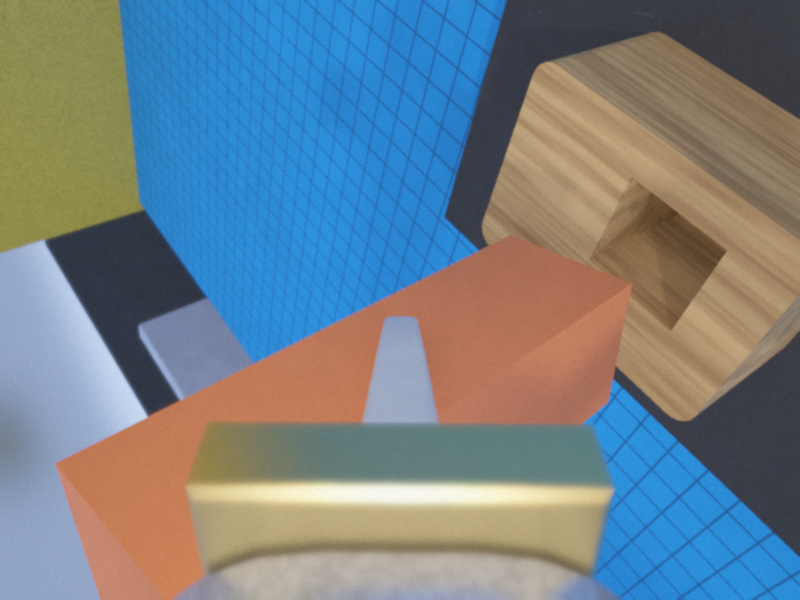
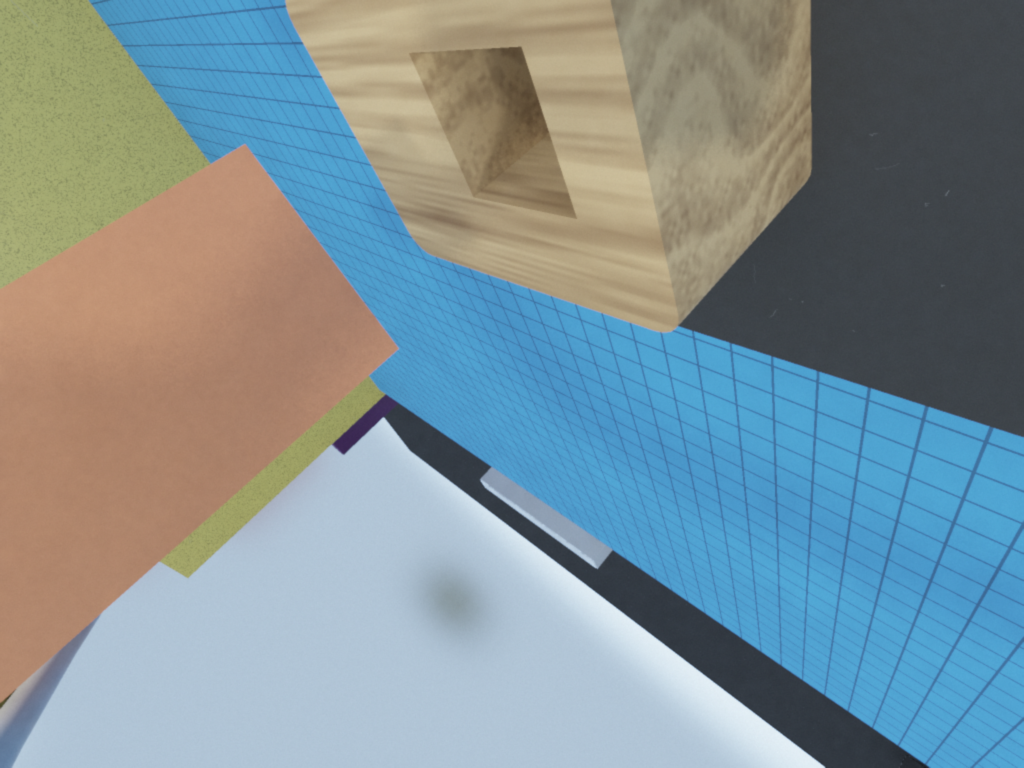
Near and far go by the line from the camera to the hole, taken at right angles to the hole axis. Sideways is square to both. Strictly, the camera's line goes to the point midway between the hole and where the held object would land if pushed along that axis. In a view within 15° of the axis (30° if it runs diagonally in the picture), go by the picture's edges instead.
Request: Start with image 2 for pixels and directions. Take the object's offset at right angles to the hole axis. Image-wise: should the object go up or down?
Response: Down

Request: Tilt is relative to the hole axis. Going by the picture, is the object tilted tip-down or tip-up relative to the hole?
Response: tip-down

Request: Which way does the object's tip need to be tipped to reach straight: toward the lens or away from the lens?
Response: Toward the lens, by 6°.

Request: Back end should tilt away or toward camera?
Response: away

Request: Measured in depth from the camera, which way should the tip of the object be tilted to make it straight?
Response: Toward the camera

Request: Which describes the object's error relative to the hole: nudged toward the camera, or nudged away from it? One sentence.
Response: It's nudged toward the camera.

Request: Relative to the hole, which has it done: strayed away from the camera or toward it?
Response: toward
